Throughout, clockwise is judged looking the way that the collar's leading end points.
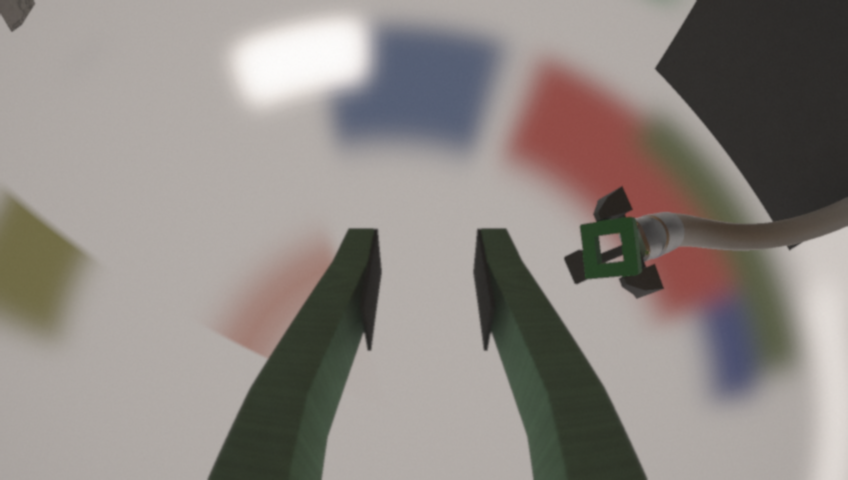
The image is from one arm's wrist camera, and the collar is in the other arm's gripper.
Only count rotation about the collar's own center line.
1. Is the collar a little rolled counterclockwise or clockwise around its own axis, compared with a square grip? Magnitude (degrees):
16° counterclockwise
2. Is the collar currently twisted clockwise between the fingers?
No
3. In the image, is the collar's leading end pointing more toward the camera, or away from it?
Toward
